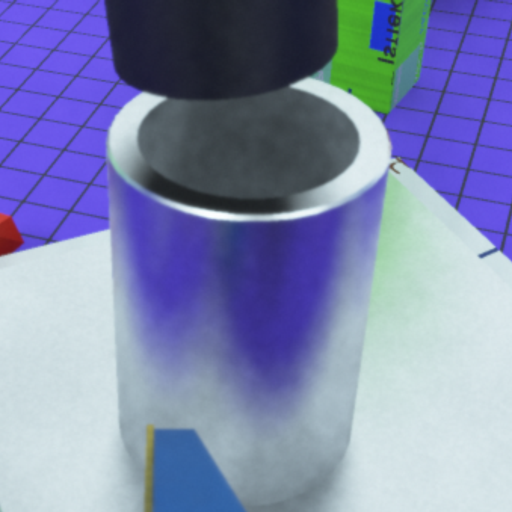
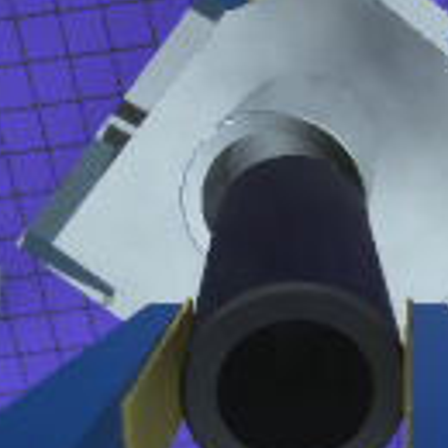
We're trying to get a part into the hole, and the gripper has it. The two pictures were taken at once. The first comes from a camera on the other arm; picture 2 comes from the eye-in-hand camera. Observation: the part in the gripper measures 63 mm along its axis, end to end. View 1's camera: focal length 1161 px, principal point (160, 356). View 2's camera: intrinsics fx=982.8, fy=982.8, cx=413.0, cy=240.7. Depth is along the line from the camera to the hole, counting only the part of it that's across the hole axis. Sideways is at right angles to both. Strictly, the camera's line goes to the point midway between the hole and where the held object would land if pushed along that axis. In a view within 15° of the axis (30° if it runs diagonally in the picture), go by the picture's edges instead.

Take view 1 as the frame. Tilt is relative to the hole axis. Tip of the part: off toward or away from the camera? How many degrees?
Toward, 3°
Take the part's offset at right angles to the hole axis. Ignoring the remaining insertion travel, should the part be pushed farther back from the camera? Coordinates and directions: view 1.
No.
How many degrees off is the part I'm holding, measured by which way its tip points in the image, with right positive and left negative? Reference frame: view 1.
6°
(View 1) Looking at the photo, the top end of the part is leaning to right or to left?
left
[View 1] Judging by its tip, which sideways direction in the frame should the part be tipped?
Left
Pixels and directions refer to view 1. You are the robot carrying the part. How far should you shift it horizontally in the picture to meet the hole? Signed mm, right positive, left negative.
+3.2 mm
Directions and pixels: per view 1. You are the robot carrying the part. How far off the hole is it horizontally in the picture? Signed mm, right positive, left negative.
-3.2 mm
